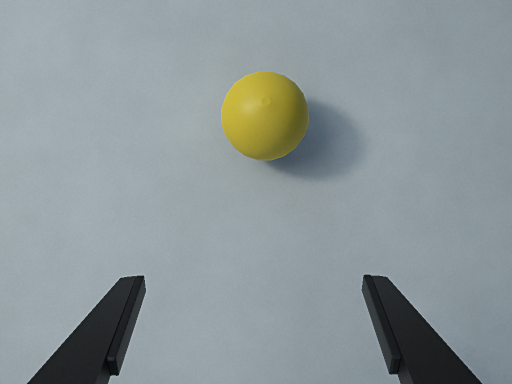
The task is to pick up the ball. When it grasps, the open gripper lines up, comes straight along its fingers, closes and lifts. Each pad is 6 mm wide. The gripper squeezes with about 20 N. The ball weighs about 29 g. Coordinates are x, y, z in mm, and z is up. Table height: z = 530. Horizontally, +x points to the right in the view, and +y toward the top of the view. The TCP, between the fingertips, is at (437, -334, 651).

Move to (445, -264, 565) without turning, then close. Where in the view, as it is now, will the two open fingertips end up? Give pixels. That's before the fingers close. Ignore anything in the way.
(207, 129) and (334, 129)

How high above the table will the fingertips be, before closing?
35 mm

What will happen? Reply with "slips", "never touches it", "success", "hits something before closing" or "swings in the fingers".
slips
